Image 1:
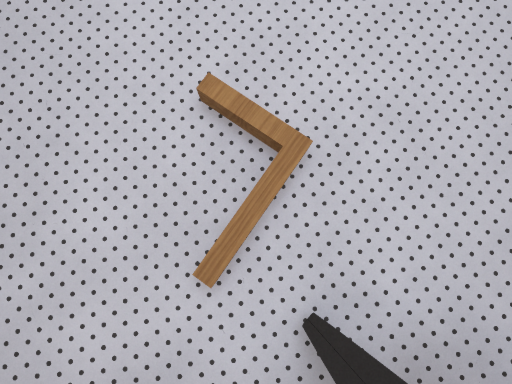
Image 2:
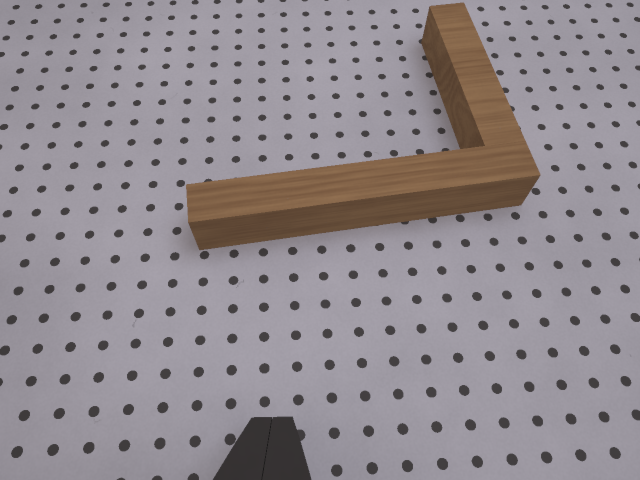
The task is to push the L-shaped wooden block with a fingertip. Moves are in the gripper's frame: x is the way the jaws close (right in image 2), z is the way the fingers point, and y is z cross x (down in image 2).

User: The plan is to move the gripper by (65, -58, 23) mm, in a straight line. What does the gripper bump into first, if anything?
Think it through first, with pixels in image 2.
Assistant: Path of the gripper's tip: (273, 436) to (491, 209)
Height above the table: 7 mm to 21 mm
Nothing is in the way.
Answer: Nothing
